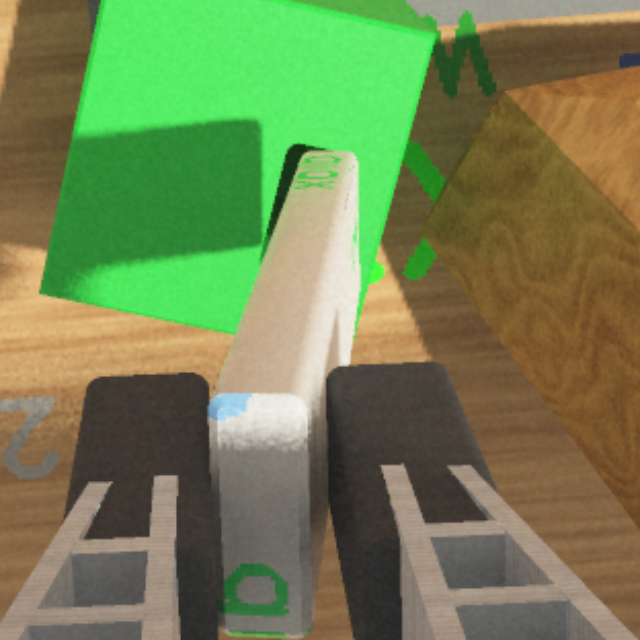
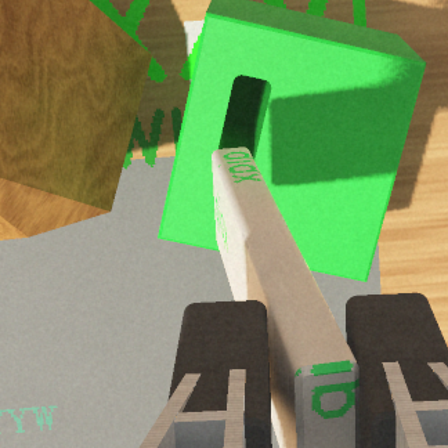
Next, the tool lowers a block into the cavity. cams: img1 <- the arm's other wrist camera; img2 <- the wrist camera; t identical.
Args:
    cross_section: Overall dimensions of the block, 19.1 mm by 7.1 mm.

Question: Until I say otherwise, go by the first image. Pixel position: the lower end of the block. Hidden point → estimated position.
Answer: [330, 223]
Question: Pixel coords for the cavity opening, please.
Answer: [300, 212]
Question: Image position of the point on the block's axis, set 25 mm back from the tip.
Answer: [316, 285]
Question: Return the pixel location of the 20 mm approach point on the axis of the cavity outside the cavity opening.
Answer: [310, 257]
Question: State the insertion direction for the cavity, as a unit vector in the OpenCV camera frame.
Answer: [-0.02, -0.24, 0.97]
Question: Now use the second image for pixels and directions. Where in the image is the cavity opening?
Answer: [243, 122]
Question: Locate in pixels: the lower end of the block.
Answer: [232, 195]
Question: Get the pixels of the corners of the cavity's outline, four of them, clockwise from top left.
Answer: [235, 73], [273, 81], [252, 171], [214, 163]
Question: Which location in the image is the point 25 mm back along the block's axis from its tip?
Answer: [253, 247]
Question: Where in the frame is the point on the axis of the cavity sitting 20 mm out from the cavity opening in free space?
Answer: [242, 146]
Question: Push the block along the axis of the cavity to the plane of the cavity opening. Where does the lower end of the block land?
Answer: [235, 155]
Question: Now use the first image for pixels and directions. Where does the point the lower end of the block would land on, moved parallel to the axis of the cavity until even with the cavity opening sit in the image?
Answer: [312, 163]
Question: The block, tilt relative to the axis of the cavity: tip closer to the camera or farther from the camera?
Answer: Farther
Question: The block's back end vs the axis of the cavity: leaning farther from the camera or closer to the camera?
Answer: Closer
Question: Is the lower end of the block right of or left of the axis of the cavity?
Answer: Right
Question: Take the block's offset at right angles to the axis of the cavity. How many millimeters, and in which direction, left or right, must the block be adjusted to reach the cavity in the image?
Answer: 4 mm, left
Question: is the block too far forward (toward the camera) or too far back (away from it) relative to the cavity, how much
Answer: too far forward, 7 mm
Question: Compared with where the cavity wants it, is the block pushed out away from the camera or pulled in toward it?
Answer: Pulled in
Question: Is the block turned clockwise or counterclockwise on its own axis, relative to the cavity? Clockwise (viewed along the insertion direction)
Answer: Counterclockwise
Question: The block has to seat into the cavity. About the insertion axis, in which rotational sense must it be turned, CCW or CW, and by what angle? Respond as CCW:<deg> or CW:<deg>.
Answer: CW:15
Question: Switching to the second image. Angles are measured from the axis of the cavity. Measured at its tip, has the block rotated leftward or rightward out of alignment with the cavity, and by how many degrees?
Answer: Leftward, 9°
